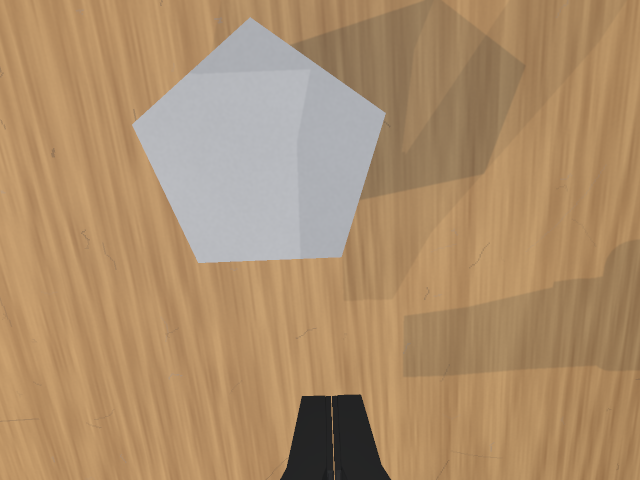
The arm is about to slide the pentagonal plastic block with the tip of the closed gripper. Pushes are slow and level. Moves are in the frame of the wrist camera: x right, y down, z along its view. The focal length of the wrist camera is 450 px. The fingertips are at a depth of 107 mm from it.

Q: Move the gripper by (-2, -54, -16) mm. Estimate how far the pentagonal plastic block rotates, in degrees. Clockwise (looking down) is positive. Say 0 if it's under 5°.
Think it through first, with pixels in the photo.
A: The push goes from (332, 431) to (326, 199).
In the photo, it goes mostly up.
The center of mass is at (274, 148). Projected to the push's height, it's at (268, 153).
The push's line passes right of the center of mass.
Pushing up, right of the center of mass, turns it counterclockwise.
Answer: -12

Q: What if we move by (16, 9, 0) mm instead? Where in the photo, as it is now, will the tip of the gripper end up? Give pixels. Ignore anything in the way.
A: (401, 467)

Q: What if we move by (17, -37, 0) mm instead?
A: (404, 274)
